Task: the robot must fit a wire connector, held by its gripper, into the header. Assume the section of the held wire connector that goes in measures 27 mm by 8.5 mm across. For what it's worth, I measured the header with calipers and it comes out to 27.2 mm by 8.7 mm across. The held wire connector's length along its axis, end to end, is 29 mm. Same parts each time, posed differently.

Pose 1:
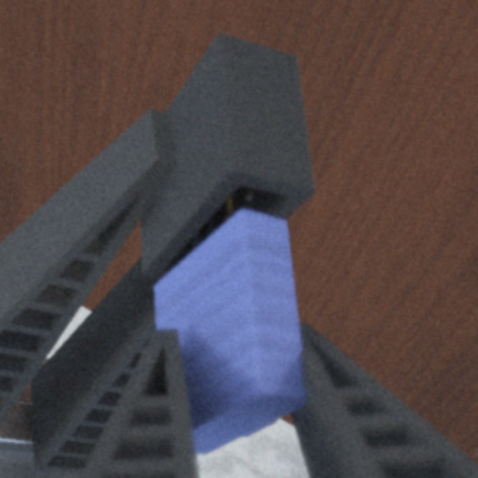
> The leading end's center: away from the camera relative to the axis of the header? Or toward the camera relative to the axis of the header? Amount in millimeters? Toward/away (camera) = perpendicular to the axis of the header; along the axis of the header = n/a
1.9 mm away
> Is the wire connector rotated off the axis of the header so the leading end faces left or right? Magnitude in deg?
0.0°
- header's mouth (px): [222, 236]
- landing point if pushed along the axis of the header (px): [215, 243]
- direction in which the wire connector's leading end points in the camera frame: [-0.06, -0.94, 0.35]

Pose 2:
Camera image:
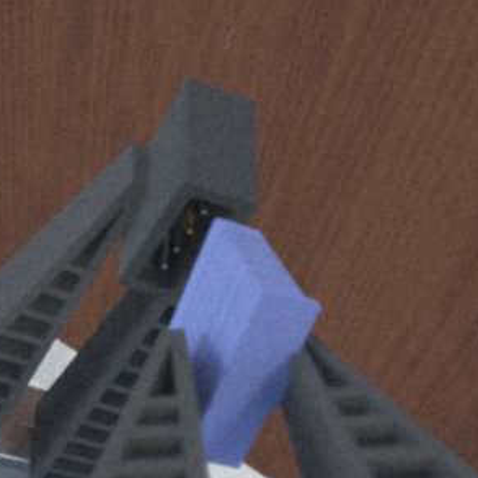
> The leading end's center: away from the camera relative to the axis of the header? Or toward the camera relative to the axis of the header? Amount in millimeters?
4.7 mm toward
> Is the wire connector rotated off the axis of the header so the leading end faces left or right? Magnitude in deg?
12.2° left
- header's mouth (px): [183, 247]
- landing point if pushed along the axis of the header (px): [208, 232]
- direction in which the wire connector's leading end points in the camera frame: [-0.19, -0.53, 0.83]

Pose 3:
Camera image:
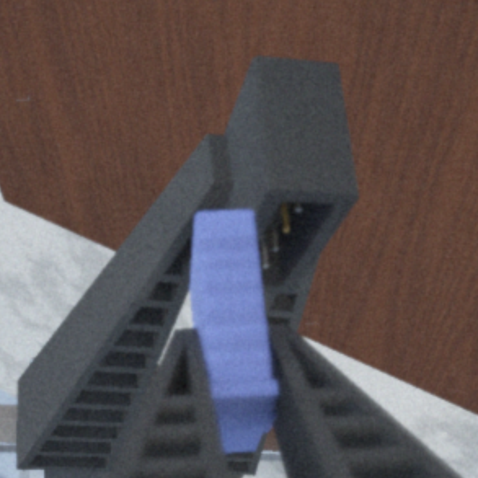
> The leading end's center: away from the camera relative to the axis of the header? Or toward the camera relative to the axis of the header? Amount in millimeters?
4.2 mm toward
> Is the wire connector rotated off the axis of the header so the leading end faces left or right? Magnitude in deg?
0.5° left
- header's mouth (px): [281, 248]
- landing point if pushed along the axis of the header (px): [217, 242]
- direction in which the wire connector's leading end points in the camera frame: [-0.07, -0.94, 0.34]
